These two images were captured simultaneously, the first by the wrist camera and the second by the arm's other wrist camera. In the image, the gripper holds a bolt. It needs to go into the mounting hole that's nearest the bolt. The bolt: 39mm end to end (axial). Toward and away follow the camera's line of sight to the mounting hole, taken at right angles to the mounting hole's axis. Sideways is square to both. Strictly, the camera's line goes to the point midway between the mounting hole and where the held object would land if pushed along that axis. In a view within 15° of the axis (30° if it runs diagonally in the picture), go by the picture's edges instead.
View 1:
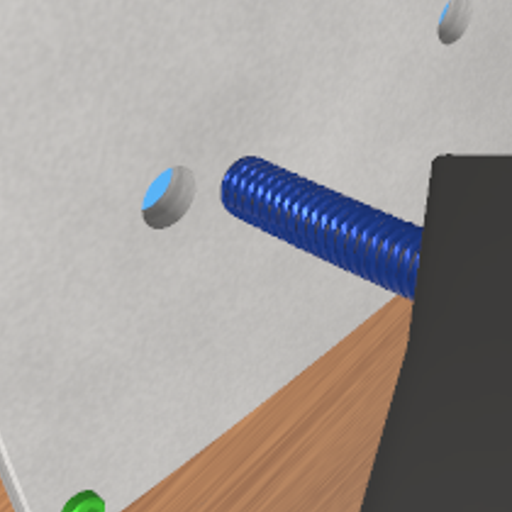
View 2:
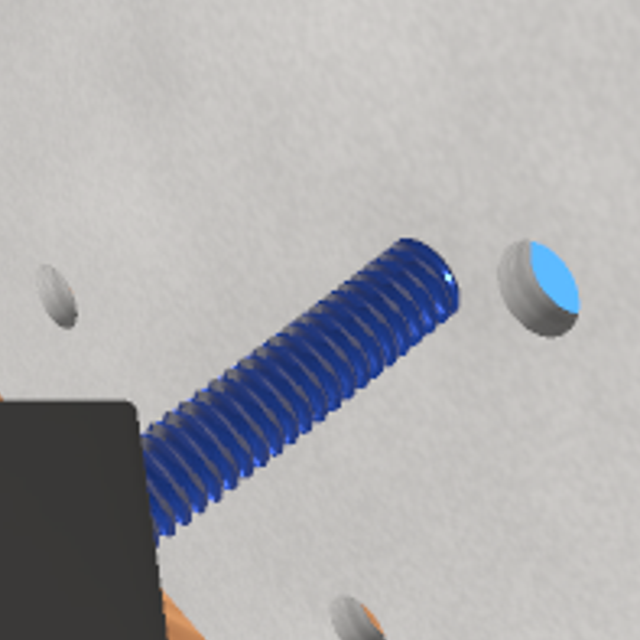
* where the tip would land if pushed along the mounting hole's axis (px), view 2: (473,247)
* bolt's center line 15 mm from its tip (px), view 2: (246,416)
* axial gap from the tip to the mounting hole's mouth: 4.4 mm
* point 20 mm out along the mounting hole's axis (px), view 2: (305,439)
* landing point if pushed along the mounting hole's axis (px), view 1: (211,163)

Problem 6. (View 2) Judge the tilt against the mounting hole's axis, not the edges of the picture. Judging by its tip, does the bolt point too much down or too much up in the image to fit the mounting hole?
up

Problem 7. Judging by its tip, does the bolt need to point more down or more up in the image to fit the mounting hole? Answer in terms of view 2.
down
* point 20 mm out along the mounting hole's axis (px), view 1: (333,309)

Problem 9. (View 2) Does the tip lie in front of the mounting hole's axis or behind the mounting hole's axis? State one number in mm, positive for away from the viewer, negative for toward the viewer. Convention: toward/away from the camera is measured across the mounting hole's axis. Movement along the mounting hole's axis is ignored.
3.0

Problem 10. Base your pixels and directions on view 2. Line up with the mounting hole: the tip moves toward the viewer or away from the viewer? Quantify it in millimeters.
3.0 mm toward

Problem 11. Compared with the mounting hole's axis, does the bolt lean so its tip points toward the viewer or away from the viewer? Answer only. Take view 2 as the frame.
toward

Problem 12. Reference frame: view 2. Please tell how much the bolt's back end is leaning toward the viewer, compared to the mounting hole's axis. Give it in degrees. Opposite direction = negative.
-9.9
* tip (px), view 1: (243,185)
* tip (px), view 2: (428,275)
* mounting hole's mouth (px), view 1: (169,197)
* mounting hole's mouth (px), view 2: (537,289)

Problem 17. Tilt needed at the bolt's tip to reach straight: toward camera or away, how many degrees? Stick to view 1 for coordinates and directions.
Toward, 10.6°

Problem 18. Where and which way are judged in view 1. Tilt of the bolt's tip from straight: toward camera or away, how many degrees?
Away, 10.6°
